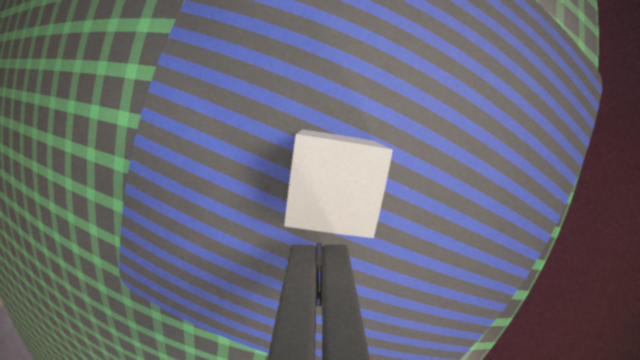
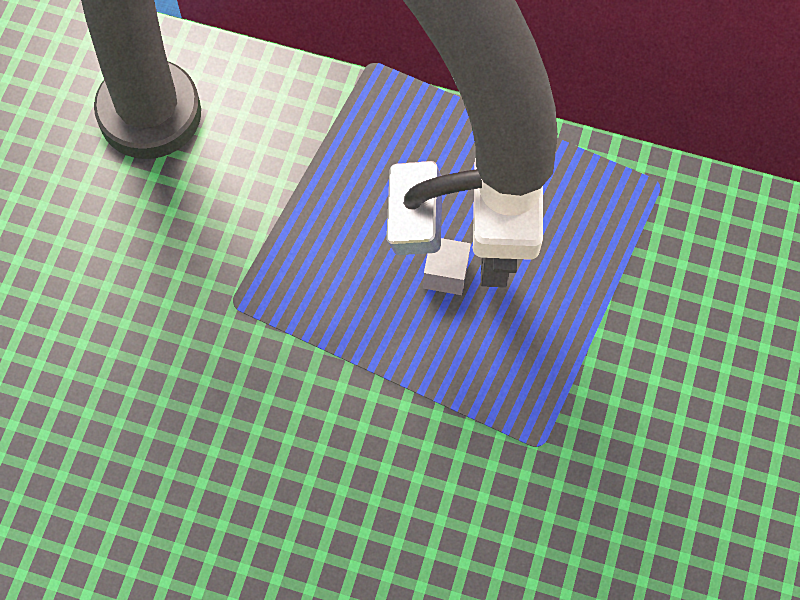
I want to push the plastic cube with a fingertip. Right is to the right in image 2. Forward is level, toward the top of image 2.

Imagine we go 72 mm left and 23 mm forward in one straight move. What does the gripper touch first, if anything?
The plastic cube
